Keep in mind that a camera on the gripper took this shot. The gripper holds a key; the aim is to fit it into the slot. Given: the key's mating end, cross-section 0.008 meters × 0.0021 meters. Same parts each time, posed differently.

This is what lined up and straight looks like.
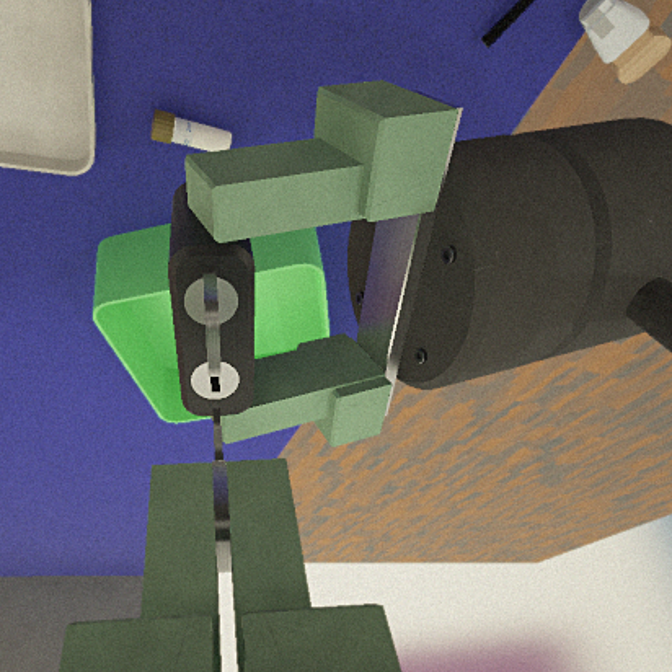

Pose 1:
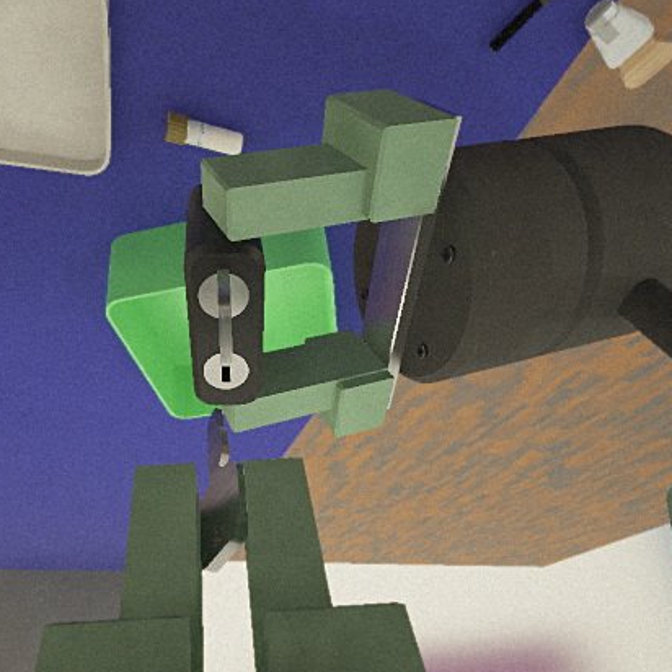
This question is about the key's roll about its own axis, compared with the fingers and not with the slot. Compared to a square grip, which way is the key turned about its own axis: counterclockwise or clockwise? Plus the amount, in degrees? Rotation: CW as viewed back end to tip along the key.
Clockwise, 29 degrees
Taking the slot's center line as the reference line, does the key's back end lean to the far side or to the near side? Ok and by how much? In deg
0 degrees
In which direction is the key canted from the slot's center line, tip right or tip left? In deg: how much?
Left, 1 degree
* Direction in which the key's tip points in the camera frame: [-0.06, -0.70, 0.71]

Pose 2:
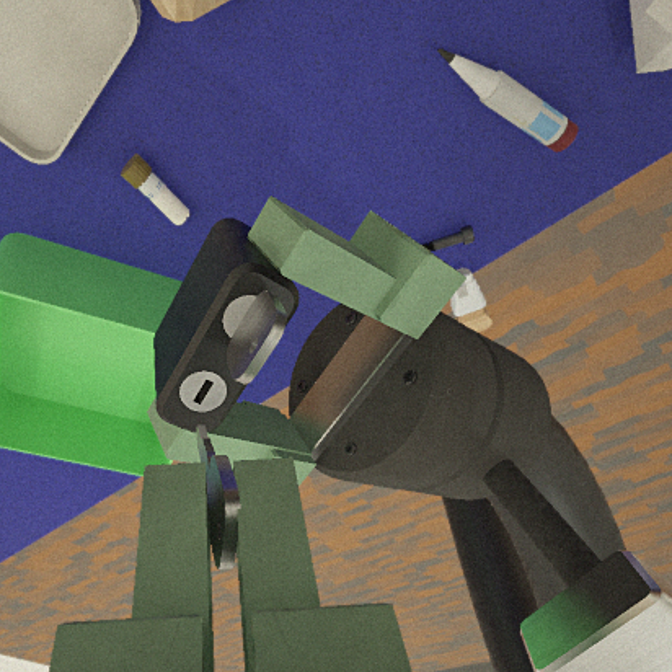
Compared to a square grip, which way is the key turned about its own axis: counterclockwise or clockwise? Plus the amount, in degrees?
Clockwise, 7 degrees
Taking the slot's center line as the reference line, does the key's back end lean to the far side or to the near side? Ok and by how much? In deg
Near side, 3 degrees
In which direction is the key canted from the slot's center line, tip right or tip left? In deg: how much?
Left, 3 degrees
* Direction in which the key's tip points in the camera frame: [-0.19, -0.53, 0.82]

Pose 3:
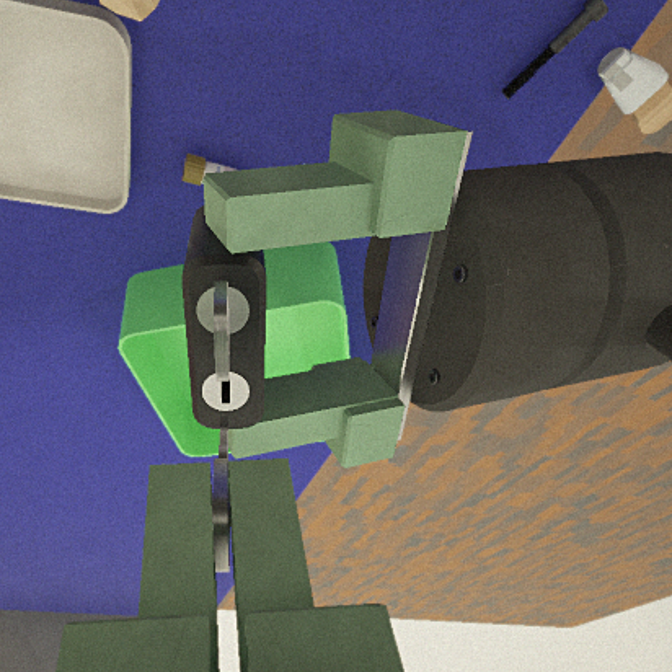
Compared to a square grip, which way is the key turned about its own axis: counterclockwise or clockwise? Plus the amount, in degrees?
0 degrees
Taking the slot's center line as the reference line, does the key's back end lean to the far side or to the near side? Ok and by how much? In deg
0 degrees
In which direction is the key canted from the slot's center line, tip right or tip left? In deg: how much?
0 degrees
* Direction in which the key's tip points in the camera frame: [0.00, -0.64, 0.77]

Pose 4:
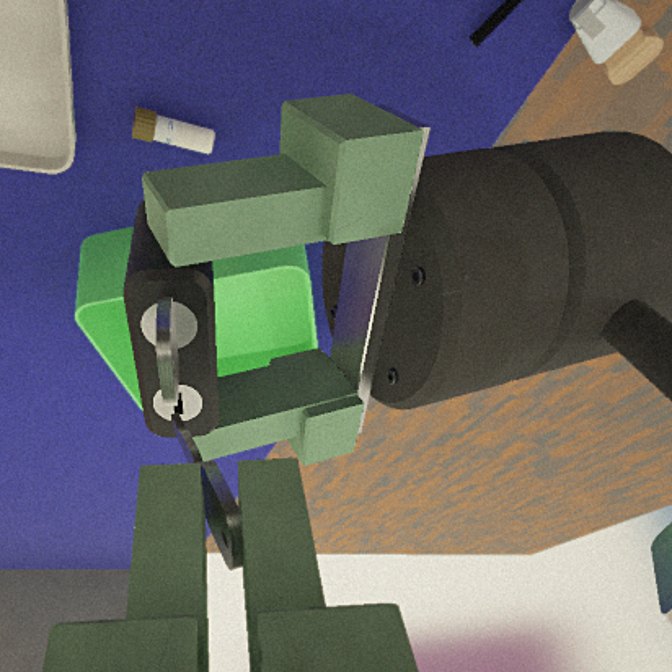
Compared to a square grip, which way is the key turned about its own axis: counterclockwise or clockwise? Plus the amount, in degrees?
0 degrees
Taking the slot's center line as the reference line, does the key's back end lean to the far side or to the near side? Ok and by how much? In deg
Near side, 3 degrees
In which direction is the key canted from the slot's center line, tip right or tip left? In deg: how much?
Left, 18 degrees
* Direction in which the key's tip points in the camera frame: [-0.37, -0.65, 0.66]

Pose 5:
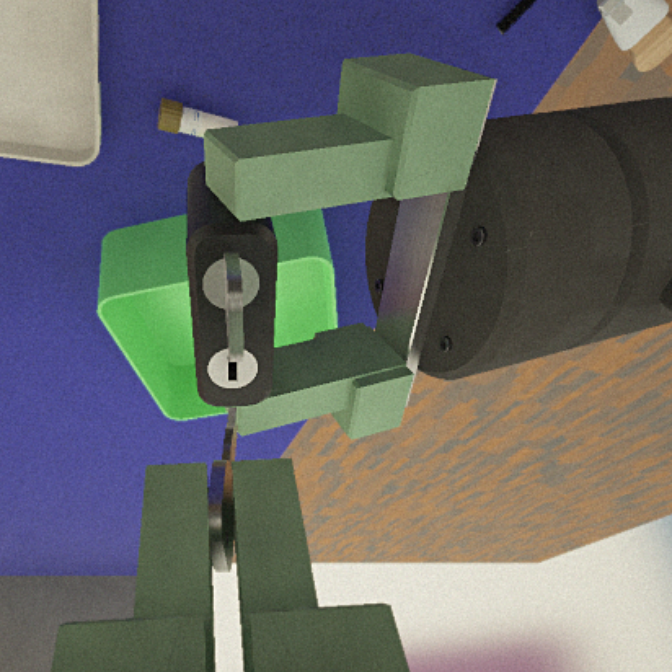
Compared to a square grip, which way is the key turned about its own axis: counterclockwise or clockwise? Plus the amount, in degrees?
Counterclockwise, 5 degrees
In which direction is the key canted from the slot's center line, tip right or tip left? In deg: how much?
Right, 7 degrees
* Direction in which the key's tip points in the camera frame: [0.06, -0.70, 0.71]

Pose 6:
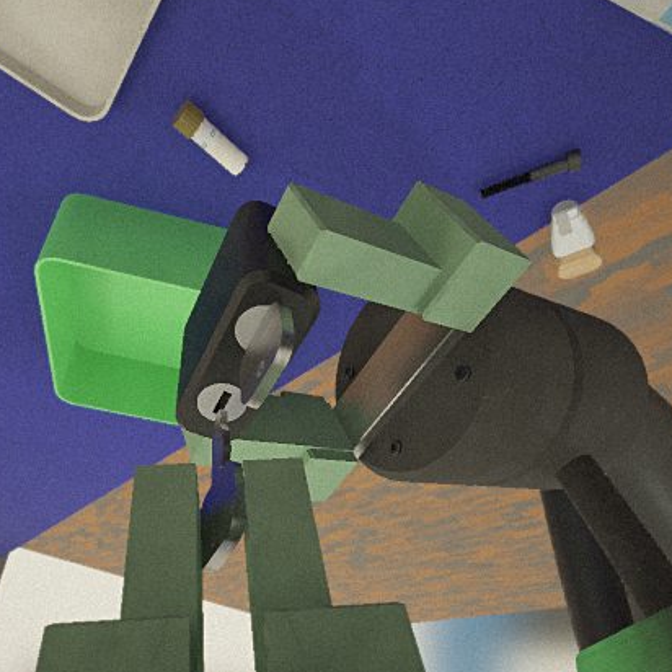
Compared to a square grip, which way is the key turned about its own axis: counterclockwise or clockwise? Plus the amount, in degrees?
Clockwise, 25 degrees
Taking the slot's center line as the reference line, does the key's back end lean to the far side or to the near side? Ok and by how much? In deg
0 degrees
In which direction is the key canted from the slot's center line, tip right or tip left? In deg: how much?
0 degrees
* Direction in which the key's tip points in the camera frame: [-0.02, -0.69, 0.73]

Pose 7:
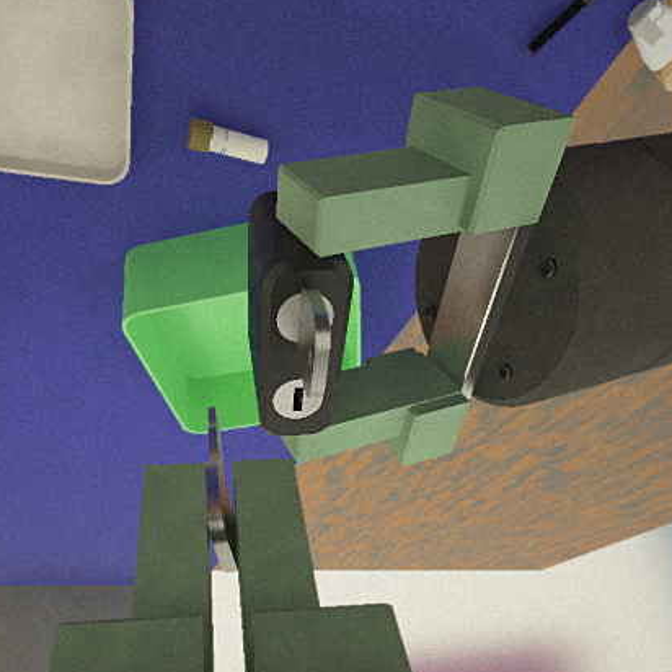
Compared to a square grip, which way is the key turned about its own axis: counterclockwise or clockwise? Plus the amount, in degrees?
Counterclockwise, 10 degrees
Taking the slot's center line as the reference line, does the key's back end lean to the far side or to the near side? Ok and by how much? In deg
Far side, 2 degrees
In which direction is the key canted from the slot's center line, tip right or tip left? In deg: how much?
Left, 2 degrees
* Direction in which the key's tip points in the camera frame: [-0.09, -0.71, 0.70]
